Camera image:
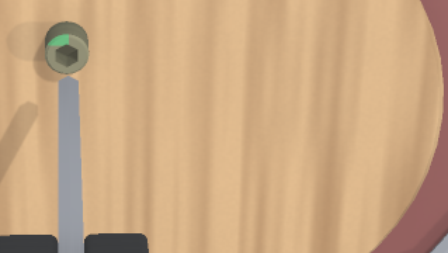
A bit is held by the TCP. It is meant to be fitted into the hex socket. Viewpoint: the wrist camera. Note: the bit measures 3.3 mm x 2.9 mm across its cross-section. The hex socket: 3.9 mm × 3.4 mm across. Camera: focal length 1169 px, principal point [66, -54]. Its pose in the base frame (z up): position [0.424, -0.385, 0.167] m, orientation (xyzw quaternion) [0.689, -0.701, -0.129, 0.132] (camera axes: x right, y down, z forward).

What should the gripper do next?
It's lined up and straight, so guide it straight in.

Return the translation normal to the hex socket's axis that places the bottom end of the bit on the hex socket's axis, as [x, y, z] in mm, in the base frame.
[-0.1, 0.1, 0.0]

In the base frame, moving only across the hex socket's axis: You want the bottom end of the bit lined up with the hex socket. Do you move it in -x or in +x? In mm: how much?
0.1 mm -x

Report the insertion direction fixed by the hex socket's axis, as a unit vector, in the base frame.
[0.00, 0.00, -1.00]

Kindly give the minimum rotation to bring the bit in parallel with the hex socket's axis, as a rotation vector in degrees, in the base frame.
[0, 0, 0]

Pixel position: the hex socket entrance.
[66, 55]

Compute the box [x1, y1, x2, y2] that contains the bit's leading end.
[58, 75, 78, 95]

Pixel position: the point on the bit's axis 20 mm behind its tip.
[69, 160]

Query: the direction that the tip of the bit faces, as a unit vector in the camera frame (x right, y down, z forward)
[-0.01, -0.36, 0.93]

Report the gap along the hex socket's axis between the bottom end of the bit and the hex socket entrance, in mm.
9.6

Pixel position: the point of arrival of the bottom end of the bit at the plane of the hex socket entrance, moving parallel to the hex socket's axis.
[67, 55]

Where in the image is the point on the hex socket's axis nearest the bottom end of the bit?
[67, 85]

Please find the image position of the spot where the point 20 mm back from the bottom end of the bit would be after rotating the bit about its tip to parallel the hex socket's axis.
[70, 160]
